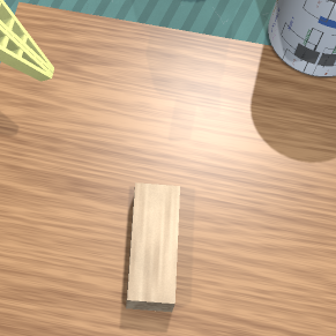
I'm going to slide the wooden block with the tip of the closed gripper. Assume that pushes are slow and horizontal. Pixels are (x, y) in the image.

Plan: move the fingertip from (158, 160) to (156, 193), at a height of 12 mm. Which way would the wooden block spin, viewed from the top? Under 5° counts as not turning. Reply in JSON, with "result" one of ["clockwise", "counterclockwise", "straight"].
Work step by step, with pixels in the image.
In the image, it goes mostly down.
The center of mass is at (153, 246).
The push's line passes through the center of mass.
Pushing down, through the center of mass, slides it with almost no turn.
Answer: {"result": "straight"}
